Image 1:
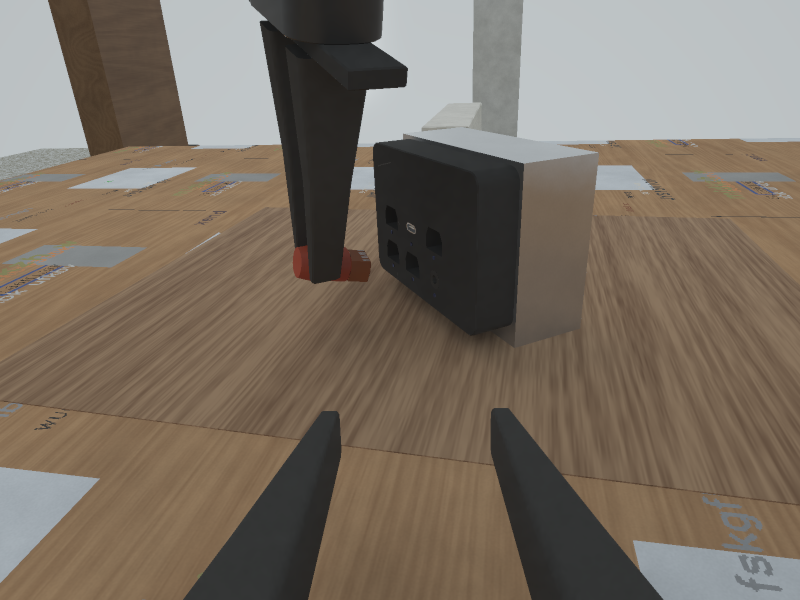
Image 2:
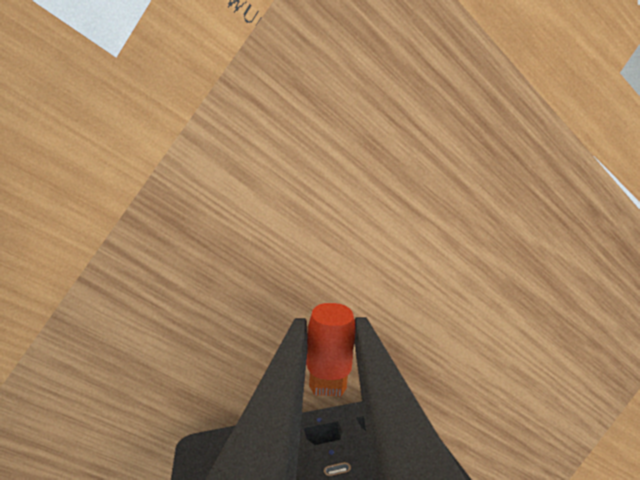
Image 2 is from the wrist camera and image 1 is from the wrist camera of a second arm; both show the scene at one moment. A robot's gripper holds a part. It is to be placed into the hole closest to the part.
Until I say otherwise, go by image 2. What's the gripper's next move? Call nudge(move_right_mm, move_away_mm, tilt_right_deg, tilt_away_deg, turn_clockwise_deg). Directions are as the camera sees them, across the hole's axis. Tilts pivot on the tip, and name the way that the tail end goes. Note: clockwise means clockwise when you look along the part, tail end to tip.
nudge(-2.0, 4.2, -4, 12, -15)
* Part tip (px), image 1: (365, 264)
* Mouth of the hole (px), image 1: (412, 264)
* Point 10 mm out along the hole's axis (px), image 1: (394, 268)
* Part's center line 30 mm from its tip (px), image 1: (307, 262)
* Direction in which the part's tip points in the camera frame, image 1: [0.89, 0.00, 0.45]
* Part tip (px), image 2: (327, 385)
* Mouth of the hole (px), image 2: (324, 433)
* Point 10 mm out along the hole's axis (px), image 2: (323, 412)
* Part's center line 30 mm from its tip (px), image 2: (331, 324)
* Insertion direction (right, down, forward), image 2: [0.03, 0.97, 0.23]
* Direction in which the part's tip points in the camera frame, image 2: [-0.04, 0.90, 0.43]
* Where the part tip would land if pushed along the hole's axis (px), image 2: (329, 440)
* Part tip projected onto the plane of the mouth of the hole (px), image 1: (411, 255)

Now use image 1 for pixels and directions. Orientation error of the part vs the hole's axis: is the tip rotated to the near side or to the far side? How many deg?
Far side, 4°
